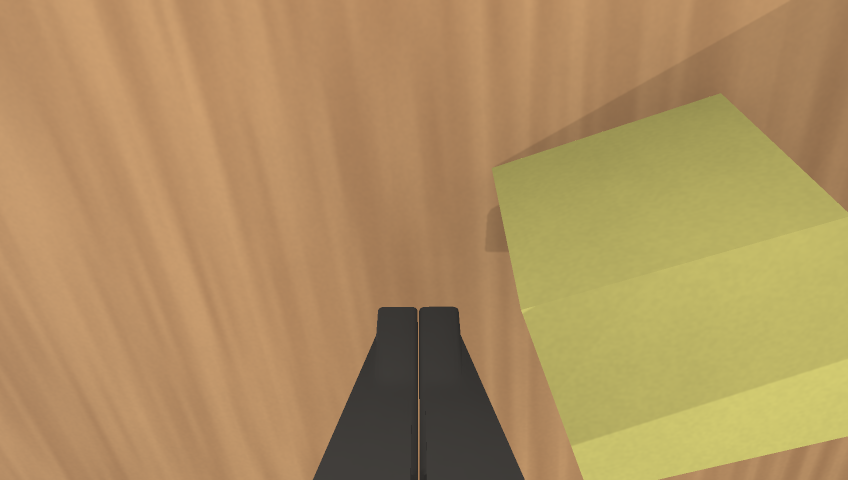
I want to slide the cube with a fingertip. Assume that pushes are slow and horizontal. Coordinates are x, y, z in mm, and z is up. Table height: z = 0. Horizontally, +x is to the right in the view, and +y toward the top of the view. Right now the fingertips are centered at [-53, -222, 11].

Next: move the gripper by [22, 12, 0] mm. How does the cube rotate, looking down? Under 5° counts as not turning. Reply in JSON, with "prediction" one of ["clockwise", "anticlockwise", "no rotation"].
{"prediction": "clockwise"}
